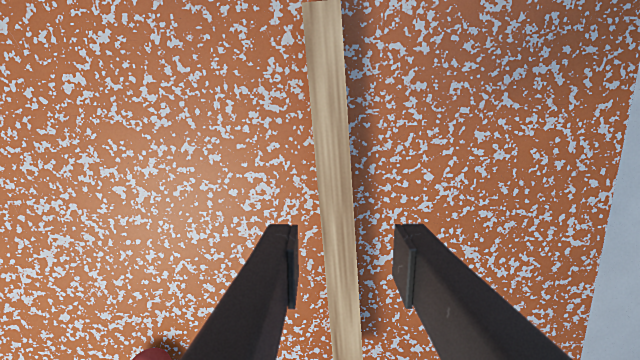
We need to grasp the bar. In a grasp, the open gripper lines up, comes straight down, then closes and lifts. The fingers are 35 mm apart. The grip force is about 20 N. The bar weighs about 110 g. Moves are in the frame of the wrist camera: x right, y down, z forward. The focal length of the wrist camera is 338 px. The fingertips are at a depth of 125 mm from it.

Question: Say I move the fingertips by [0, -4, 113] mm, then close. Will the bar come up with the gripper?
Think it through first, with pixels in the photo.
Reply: Open fingertips: [308, 211] and [357, 210]
Their height above the table: 32 mm
Way in: clear.
Between the pads: nothing. They close 3 mm short of it.
Answer: No.

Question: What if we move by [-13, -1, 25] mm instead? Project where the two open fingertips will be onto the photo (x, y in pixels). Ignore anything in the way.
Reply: [272, 237] and [351, 236]

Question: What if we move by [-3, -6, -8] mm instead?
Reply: [289, 237] and [389, 236]

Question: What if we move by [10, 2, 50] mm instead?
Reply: [324, 233] and [391, 233]

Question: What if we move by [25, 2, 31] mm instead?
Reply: [356, 240] and [431, 239]
